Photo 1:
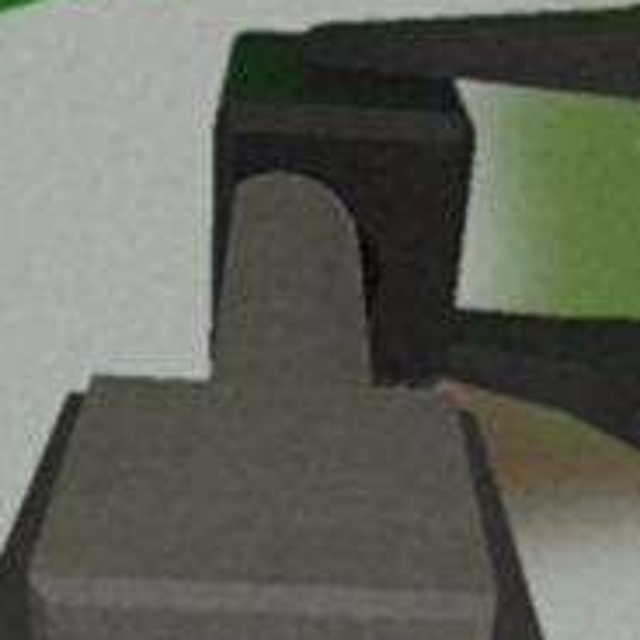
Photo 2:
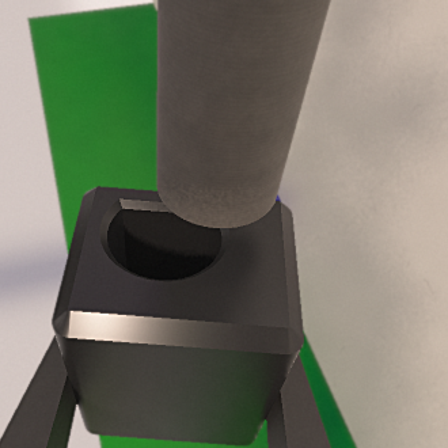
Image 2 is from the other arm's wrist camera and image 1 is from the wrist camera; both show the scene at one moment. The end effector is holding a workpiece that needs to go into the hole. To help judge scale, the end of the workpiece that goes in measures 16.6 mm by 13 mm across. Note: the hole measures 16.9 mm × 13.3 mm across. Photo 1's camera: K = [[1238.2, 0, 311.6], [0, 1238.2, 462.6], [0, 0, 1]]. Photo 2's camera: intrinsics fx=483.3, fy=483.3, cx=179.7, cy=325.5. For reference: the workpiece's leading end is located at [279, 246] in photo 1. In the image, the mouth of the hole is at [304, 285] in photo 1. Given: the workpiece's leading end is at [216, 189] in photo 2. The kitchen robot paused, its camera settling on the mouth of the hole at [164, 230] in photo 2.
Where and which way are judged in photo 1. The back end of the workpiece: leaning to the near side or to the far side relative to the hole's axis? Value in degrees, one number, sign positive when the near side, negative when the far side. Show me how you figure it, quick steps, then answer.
Leading end at [279, 246]
50 mm back along its center line: [267, 502]
If it were straight, that would be at [267, 502]
The difference has a component of 0.0 px to the far side
At about 11.69 px/mm, that's 0.0 / 11.69 = 0.0 mm
Its back end leans asin(0.0 / 50) = 0° that way
Answer: 0

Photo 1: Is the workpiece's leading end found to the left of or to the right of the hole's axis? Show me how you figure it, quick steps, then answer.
Leading end at [279, 246], hole at [304, 285]
Gap along the axis ≈ 5.7 mm
Pushed straight in, it lands at [280, 227]
Its miss has a component of 25.0 px left
Scale that way ≈ 8.96 px/mm
Offset = 25.0 / 8.96 = 2.8 mm
Answer: left

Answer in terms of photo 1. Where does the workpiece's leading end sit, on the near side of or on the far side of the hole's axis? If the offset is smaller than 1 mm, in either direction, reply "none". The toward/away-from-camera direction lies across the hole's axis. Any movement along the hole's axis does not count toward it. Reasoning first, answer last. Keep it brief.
Photo 1: leading end at [279, 246], hole at [304, 285]
Photo 2: leading end at [216, 189], hole at [164, 230]
Let g be the gap along the axis, d the offset away from photo 1's camera, and s the offset to the right in photo 1
s ≈ -2.8 mm
In photo 1 it looks -4.2 mm out along the axis: 0.39 g + 0.92 d + 0.02 s = -4.2
In photo 2 it looks 5.8 mm out along the axis: 0.7 g + 0.02 d - 0.71 s = 5.8
Solving: g = 5.6 mm, d = -6.9 mm
Answer: near side

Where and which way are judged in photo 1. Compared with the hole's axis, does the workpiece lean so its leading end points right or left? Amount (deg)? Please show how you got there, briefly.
Leading end at [279, 246]
50 mm back along its center line: [267, 502]
If it were straight, that would be at [267, 502]
The difference has a component of 0.0 px left
At about 13.95 px/mm, that's 0.0 / 13.95 = 0.0 mm
Its back end leans asin(0.0 / 50) = 0° that way
Answer: 0°
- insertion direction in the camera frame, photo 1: [0.00, -0.52, 0.86]
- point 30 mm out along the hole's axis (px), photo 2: [171, 1]
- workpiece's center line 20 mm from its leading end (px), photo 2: [237, 39]
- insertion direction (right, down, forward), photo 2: [-0.05, 0.55, 0.84]
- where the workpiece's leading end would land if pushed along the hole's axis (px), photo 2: [212, 219]
